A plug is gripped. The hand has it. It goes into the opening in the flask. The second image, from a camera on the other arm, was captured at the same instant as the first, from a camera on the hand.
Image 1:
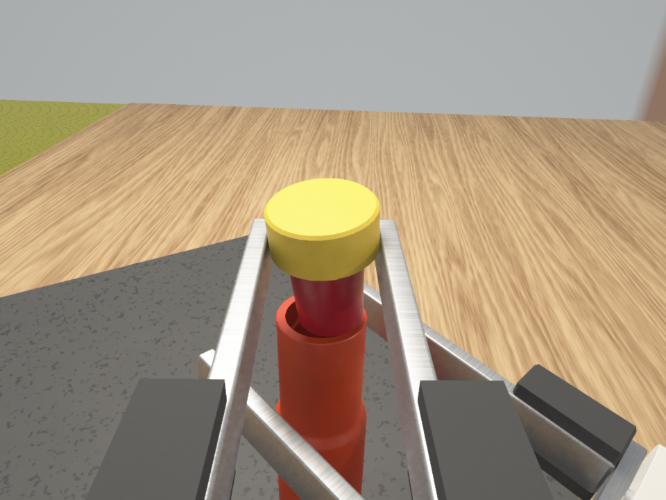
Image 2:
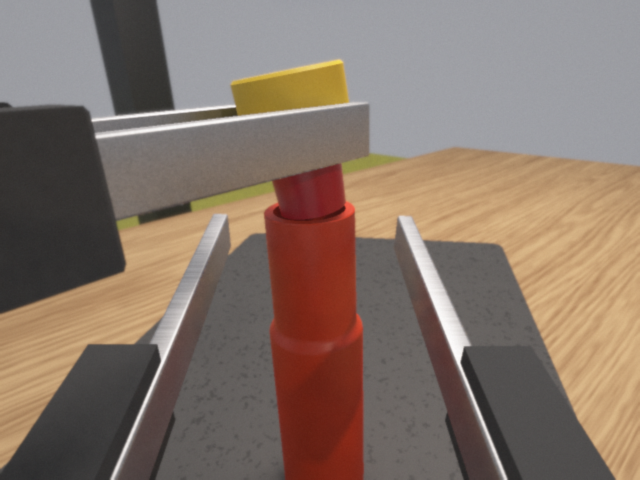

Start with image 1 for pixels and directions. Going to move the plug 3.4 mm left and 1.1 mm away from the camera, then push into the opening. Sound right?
No. Tilt the plug's back end 4 degrees right and 7 degrees away from the camera, pivoting on its bottom. Then make that move, and guide it straight in.
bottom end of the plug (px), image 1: (330, 312)
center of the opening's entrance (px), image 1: (321, 314)
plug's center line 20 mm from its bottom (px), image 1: (327, 270)
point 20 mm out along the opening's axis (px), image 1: (321, 269)
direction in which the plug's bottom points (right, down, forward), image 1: [0.06, 0.81, 0.59]
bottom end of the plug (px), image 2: (313, 206)
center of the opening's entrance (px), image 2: (309, 209)
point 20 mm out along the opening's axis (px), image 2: (306, 155)
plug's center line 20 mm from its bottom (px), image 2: (302, 152)
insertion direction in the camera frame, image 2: [0.04, 0.93, 0.37]
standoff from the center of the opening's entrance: 1.8 mm
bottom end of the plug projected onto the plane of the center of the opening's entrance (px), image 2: (313, 211)
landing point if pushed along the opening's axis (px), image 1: (330, 316)
